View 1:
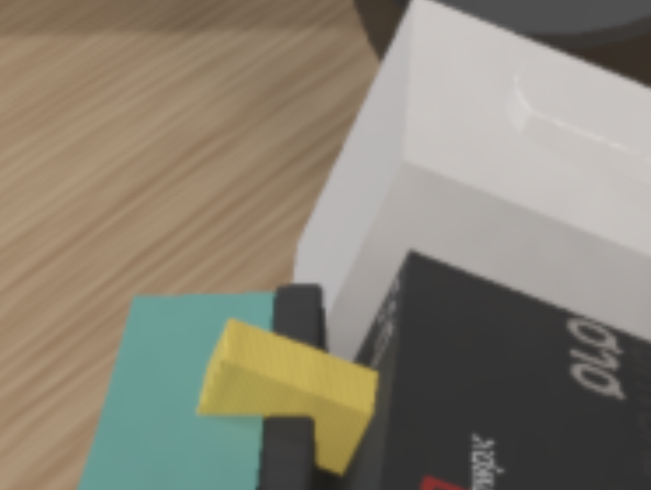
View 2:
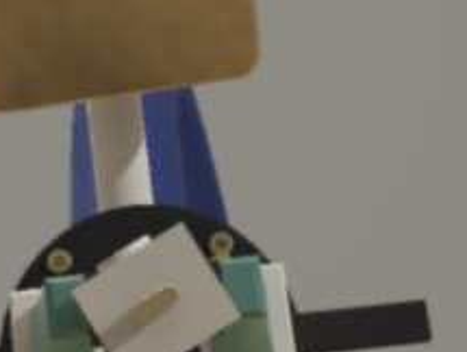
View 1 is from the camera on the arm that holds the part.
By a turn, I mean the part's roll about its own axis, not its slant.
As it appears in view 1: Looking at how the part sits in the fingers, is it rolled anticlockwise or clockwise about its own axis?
Clockwise
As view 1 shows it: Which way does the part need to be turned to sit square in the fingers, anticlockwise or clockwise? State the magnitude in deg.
25.7° anticlockwise
